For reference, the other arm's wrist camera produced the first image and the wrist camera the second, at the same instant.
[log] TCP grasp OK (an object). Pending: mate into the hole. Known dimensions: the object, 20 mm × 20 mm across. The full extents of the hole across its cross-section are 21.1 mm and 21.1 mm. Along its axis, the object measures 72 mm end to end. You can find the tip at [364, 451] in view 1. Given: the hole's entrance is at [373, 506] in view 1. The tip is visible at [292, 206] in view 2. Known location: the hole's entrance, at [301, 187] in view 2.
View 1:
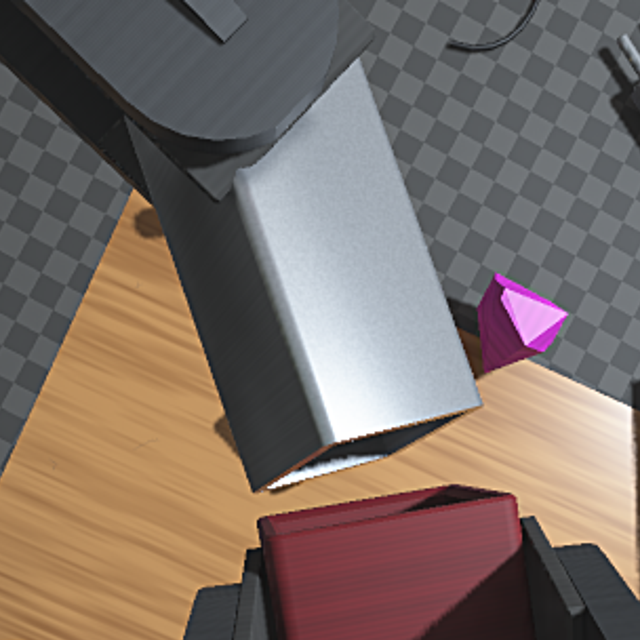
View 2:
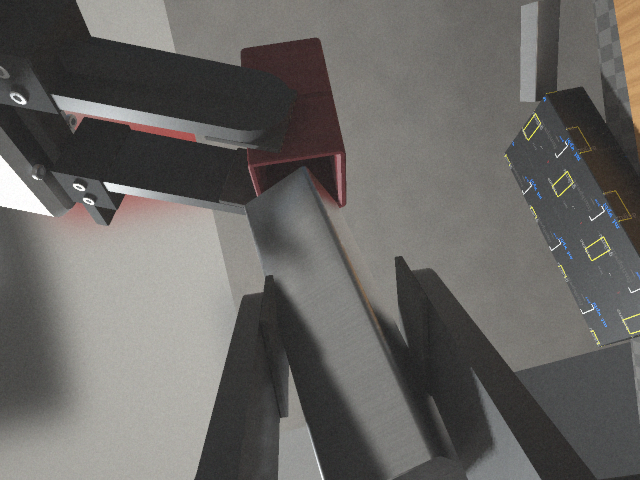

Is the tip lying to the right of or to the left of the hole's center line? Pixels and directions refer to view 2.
Left
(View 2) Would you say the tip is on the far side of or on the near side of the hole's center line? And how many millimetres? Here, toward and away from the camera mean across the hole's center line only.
Near side, 0.4 mm
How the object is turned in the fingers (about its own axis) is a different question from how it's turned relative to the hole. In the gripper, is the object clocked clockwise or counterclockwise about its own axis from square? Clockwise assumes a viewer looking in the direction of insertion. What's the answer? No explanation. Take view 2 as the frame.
Counterclockwise
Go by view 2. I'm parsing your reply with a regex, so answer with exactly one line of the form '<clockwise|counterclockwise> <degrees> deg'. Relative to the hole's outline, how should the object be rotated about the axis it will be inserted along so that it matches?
clockwise 24 deg
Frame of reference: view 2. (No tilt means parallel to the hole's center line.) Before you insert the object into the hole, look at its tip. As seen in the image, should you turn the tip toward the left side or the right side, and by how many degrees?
The right side, 10 degrees
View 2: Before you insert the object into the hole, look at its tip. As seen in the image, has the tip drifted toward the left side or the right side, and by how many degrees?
The left side, 10 degrees
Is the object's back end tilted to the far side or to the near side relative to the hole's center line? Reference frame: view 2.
Near side
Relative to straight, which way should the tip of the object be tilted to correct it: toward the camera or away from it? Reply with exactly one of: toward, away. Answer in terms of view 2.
toward
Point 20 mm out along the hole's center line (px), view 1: [344, 326]
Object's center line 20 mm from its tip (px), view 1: [303, 278]
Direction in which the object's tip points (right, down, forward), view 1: [0.33, 0.94, -0.06]
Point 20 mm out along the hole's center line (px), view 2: [310, 248]
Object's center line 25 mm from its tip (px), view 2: [320, 276]
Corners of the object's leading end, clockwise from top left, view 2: [241, 207], [304, 164], [339, 206], [282, 242]
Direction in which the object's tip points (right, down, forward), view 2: [-0.29, -0.73, 0.62]
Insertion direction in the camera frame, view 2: [-0.13, -0.85, 0.50]
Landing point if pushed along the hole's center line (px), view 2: [290, 188]
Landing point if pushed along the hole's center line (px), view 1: [373, 509]
